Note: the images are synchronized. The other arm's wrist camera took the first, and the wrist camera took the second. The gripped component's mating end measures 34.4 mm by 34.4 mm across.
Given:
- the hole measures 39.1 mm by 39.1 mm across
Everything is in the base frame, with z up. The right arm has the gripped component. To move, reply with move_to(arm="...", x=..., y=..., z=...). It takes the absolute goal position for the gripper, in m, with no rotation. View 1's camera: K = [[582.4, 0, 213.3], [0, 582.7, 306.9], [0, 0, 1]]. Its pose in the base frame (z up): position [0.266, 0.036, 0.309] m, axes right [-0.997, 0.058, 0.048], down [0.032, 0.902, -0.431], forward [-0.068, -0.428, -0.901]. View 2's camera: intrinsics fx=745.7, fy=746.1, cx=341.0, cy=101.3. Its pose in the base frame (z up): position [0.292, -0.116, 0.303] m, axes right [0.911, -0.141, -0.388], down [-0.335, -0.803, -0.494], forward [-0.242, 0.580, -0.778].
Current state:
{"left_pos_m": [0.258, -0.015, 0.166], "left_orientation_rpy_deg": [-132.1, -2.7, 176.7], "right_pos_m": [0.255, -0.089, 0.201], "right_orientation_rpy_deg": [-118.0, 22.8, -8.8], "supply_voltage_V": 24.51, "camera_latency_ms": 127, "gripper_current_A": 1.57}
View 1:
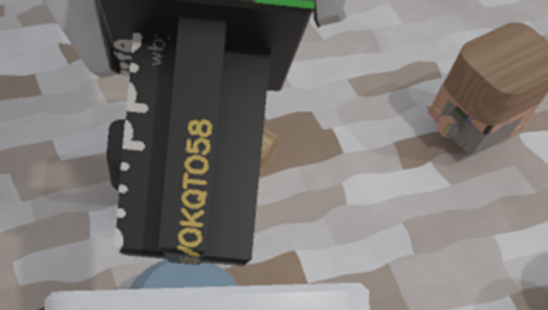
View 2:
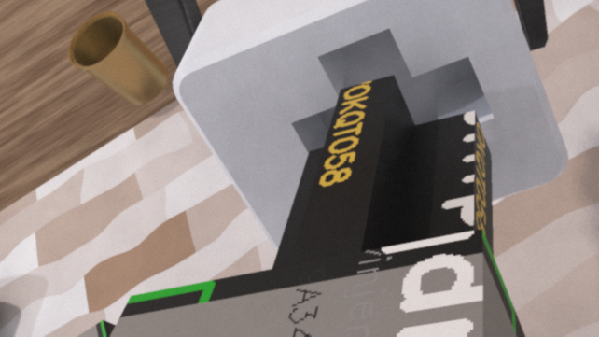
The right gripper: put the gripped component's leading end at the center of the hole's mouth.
move_to(arm="right", x=0.254, y=-0.081, z=0.199)
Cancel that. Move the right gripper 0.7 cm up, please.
move_to(arm="right", x=0.255, y=-0.089, z=0.208)
